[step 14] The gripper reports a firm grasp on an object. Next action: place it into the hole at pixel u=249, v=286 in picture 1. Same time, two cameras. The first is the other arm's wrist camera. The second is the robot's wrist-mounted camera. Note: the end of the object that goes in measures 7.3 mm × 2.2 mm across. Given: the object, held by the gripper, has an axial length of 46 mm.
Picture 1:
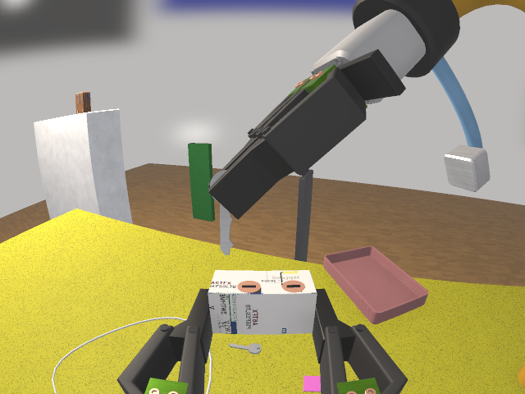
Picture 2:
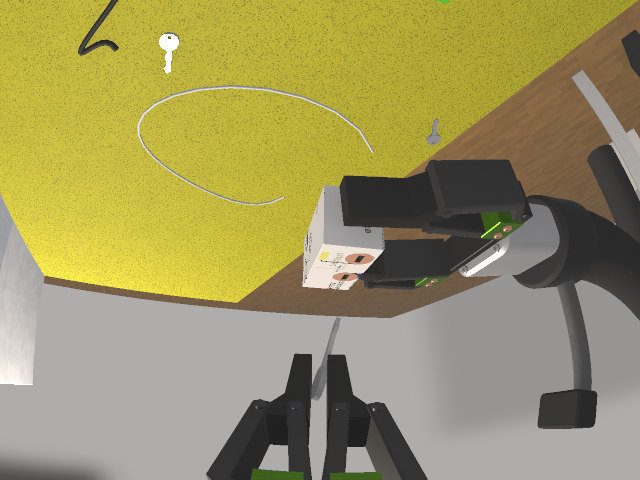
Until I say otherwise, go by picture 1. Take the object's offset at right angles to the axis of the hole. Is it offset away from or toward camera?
Away
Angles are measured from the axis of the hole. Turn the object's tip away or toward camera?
away
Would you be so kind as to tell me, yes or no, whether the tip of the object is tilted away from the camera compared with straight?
No
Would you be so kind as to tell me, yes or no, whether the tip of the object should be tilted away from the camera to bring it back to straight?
Yes
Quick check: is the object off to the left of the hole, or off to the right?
It's off to the left.
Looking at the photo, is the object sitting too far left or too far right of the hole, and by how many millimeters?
Too far left, 11.3 mm
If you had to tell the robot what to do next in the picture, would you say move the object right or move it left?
I'd say move it right.
